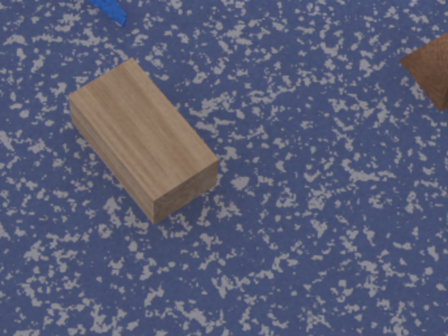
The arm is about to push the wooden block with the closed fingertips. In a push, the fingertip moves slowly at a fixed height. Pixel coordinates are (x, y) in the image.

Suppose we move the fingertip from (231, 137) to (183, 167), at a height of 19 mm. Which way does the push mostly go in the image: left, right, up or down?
left

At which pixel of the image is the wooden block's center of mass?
(142, 140)

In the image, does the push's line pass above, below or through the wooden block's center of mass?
Below it

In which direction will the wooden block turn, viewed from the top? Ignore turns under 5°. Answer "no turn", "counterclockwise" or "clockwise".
clockwise
